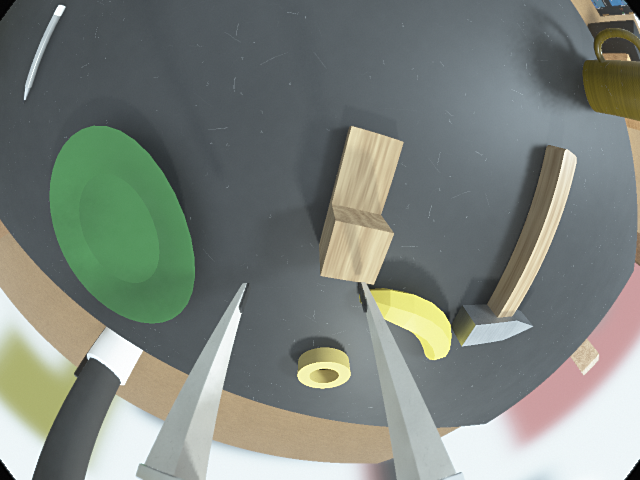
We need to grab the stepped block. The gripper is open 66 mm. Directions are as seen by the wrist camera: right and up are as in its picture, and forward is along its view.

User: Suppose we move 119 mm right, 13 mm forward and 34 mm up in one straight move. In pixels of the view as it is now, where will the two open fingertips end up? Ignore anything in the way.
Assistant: (429, 231) and (497, 231)

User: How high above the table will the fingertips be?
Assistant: 21 mm

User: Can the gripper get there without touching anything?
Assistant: No
